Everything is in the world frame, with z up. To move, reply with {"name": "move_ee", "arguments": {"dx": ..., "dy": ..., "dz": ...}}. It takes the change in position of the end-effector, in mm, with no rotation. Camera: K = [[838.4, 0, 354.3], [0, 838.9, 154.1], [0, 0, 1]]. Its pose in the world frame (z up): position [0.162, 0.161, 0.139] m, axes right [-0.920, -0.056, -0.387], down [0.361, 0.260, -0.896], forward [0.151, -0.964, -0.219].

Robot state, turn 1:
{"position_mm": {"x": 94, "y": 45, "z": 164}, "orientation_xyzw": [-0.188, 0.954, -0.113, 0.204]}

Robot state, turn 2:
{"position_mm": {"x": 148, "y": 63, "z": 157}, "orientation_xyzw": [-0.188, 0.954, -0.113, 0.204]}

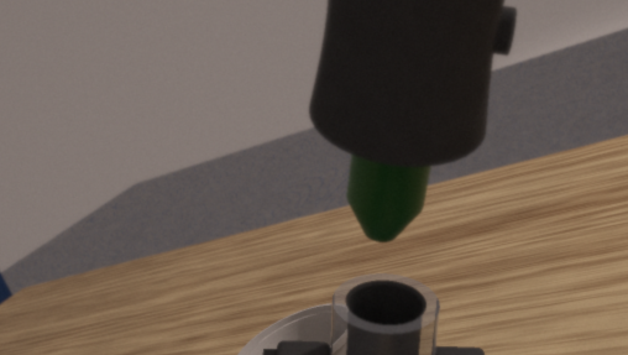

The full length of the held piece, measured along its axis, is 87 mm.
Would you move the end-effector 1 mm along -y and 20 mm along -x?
{"name": "move_ee", "arguments": {"dx": -20, "dy": -1, "dz": 0}}
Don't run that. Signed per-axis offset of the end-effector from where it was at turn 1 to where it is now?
{"x": 54, "y": 18, "z": -7}
